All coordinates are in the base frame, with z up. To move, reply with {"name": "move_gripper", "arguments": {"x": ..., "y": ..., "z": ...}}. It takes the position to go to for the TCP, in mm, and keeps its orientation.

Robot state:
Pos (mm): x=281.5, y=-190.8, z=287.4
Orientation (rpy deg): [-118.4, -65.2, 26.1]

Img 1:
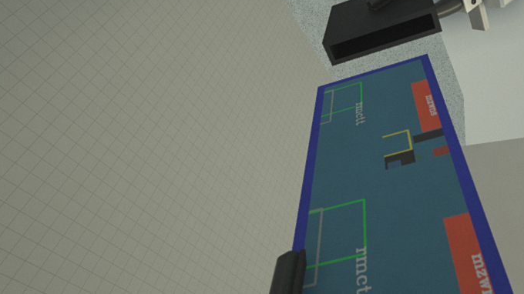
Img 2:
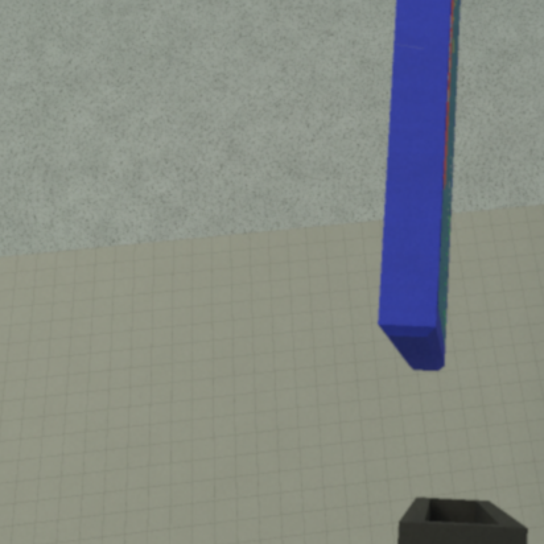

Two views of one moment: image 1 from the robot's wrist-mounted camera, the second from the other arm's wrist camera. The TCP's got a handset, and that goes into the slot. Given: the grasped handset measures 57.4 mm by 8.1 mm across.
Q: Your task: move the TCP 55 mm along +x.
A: {"name": "move_gripper", "arguments": {"x": 336.5, "y": -190.8, "z": 287.4}}
